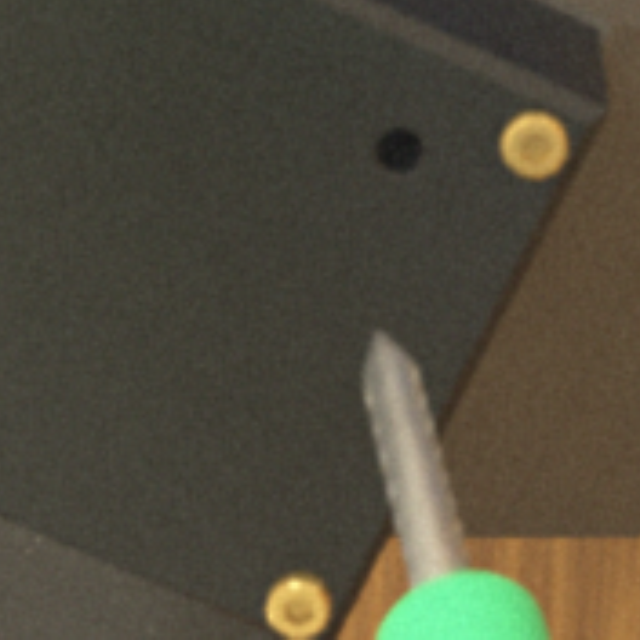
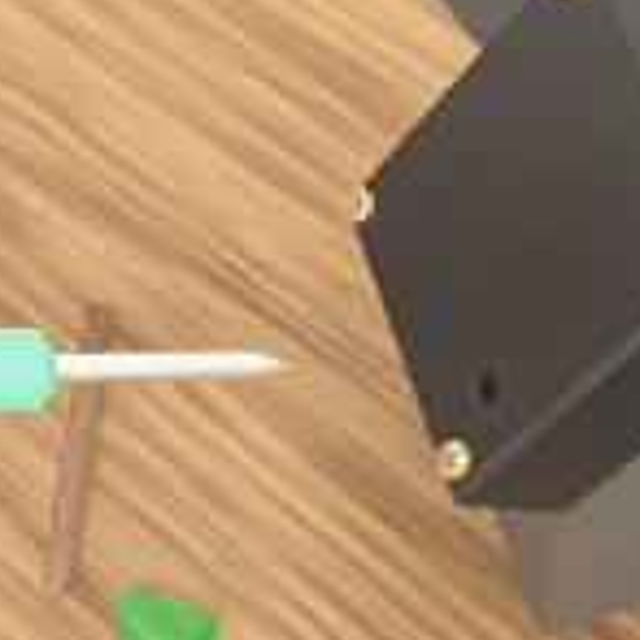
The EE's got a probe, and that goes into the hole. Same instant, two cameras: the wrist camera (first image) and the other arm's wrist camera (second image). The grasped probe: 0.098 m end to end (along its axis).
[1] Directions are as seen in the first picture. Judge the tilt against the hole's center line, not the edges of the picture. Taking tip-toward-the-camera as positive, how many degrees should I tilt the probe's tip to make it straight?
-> -4 degrees
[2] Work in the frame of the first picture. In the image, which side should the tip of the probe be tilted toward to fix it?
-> Right
